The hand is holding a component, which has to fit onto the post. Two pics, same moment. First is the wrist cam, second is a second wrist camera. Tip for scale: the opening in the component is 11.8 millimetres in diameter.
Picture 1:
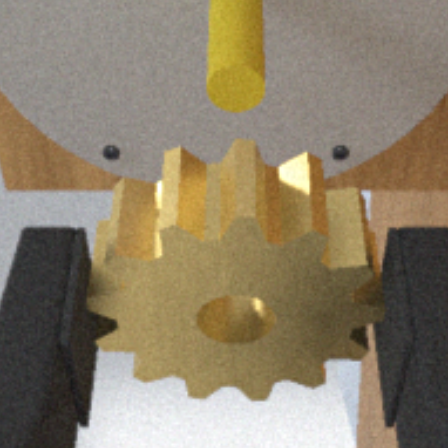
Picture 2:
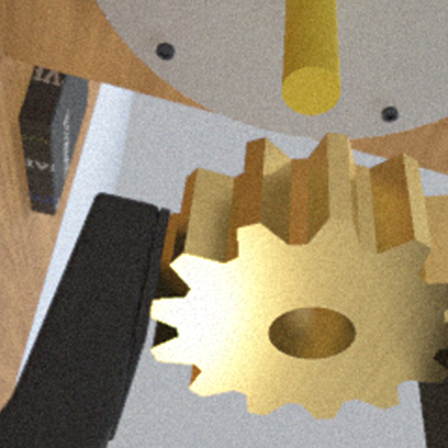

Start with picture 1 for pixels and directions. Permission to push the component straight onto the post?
Yes. It's lined up and straight, so slide it straight on.

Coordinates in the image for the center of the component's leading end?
(235, 243)

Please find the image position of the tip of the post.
(236, 89)

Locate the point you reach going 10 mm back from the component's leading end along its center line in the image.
(235, 292)

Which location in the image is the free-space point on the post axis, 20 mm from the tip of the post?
(236, 161)

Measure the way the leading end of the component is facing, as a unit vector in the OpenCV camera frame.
[0.00, -0.74, 0.68]

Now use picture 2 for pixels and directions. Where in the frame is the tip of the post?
(311, 91)

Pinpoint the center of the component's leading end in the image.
(311, 247)

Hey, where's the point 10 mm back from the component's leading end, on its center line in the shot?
(311, 301)

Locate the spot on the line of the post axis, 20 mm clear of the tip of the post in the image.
(311, 162)

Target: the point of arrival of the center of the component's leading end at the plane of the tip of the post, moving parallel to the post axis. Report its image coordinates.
(311, 91)

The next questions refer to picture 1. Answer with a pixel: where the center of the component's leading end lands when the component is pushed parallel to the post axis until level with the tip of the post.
(236, 89)
